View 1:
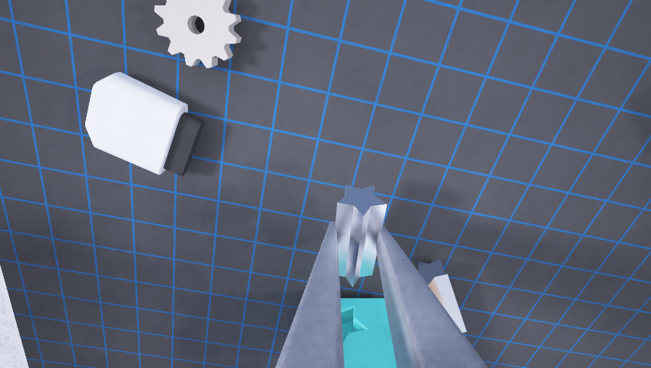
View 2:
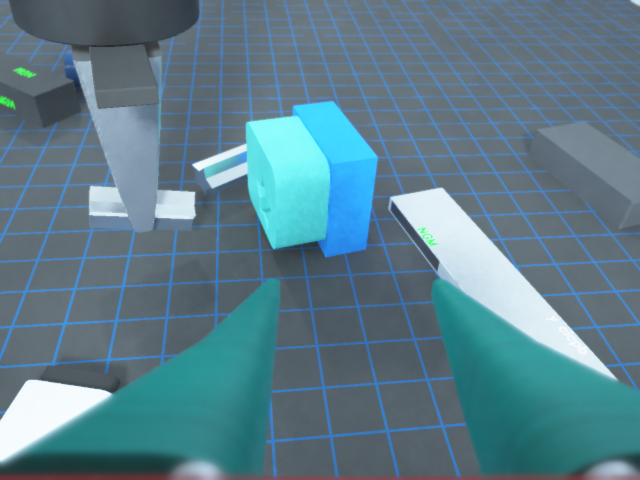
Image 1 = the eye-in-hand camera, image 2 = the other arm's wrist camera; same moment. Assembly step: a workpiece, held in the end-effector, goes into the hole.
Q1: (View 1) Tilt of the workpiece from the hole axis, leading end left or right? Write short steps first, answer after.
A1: Leading end at (351, 269)
30 mm back along its center line: (357, 227)
If it were straight, that would be at (353, 218)
The difference has a component of 3.7 px right
At about 2.21 px/mm, that's 3.7 / 2.21 = 1.7 mm
Its rear end leans asin(1.7 / 30) = 3° that way, so its leading end points left
So: left

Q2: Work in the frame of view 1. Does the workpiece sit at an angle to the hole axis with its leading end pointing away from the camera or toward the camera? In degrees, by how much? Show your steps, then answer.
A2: If it were straight, the workpiece would be seen about 50° from end-on
It's seen about 37° from end-on
Its rear end leans 50 - 37 = 13° toward the camera, so its leading end points away from the camera
So: away, 13 degrees

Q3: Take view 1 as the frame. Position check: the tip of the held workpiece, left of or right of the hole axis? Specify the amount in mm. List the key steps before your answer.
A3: Leading end at (351, 269), hole at (340, 322)
Gap along the axis ≈ 35.8 mm
Pushed straight in, it lands at (349, 320)
Its miss has a component of 8.4 px right
Scale that way ≈ 1.82 px/mm
Offset = 8.4 / 1.82 = 4.6 mm
So: right, 4.6 mm

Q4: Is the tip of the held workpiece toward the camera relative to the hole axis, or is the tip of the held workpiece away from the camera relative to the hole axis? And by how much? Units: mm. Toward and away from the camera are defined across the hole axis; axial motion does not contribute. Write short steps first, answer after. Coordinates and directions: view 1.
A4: View 1: leading end at (351, 269), hole at (340, 322)
View 2: leading end at (191, 209), hole at (263, 201)
Let g be the gap along the axis, d the offset away from view 1's camera, and s the offset to the right in view 1
s ≈ 4.6 mm
In view 1 it looks 25.0 mm out along the axis: 0.66 g + 0.75 d - 0.01 s = 25.0
In view 2 it looks 36.0 mm out along the axis: 0.98 g + 0.13 d + 0.15 s = 36.0
Solving: g = 35.8 mm, d = 1.9 mm
So: away, 1.9 mm

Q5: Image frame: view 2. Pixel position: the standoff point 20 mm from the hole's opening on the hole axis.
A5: (224, 207)

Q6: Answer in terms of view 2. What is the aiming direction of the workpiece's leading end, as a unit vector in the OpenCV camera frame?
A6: [0.91, 0.02, 0.40]

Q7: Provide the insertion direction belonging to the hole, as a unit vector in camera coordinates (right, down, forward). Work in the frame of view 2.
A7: [0.94, -0.18, 0.29]

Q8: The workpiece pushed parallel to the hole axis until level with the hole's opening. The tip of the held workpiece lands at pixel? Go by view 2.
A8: (260, 198)

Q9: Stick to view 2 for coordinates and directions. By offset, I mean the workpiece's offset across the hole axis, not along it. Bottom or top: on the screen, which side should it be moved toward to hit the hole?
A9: bottom

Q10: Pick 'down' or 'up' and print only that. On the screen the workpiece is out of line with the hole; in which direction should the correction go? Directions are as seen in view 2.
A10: down
